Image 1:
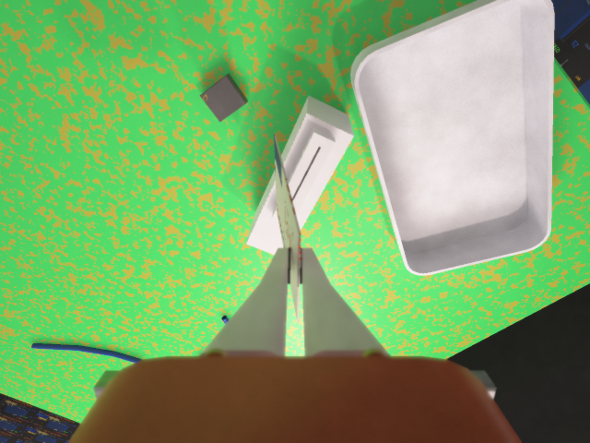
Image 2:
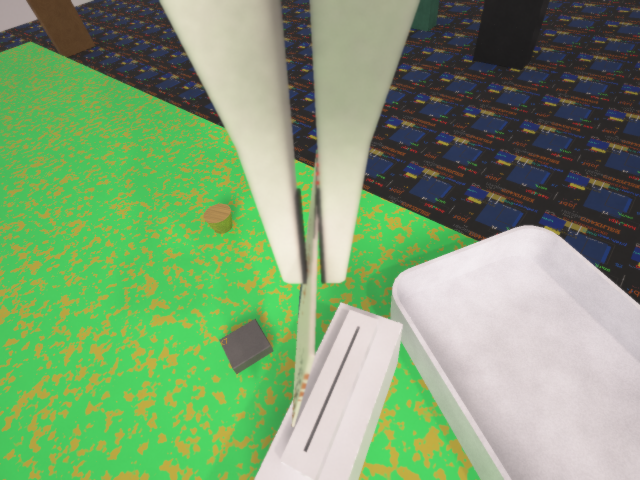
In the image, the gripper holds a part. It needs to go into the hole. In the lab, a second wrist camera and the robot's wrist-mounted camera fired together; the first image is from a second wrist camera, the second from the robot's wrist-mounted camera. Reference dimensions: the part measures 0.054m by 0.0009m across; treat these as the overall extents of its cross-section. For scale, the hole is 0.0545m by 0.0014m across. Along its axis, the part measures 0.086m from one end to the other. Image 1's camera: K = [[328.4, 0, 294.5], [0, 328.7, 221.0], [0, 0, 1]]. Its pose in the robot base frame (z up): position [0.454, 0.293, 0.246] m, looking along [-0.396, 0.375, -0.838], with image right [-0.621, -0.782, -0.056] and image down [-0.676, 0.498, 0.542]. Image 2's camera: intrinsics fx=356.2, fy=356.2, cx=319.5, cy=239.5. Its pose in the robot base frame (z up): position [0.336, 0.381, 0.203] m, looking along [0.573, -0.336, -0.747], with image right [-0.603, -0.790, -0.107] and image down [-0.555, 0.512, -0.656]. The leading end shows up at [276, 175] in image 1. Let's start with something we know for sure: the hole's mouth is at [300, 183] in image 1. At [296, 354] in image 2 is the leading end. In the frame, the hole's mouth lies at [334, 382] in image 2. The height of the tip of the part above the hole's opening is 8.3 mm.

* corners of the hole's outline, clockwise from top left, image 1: [318, 147], [320, 148], [285, 215], [283, 214]
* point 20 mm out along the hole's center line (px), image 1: [299, 198]
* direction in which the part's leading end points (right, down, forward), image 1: [-0.15, -0.62, 0.77]
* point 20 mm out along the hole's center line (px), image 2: [330, 363]
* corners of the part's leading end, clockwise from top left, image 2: [299, 297], [301, 297], [294, 423], [291, 422]
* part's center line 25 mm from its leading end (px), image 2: [300, 332]
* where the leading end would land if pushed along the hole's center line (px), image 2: [299, 362]
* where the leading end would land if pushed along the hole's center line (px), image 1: [277, 170]

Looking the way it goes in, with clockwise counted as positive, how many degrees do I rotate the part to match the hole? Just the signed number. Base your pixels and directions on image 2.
+24

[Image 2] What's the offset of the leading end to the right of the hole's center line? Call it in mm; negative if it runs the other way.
-11.5

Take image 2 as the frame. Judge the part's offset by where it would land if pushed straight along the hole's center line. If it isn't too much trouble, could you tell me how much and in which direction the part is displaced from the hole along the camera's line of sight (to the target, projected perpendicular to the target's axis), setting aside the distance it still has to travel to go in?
13.1 mm away from the camera

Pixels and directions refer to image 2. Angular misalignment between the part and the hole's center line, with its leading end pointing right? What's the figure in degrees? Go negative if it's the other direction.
-10

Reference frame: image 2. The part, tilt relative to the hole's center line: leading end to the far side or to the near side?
far side

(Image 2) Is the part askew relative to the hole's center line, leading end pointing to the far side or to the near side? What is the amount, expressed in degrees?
9° to the far side

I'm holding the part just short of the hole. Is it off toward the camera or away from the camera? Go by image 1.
It's off toward the camera.

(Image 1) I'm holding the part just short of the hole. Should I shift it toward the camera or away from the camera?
I should shift it away from the camera.
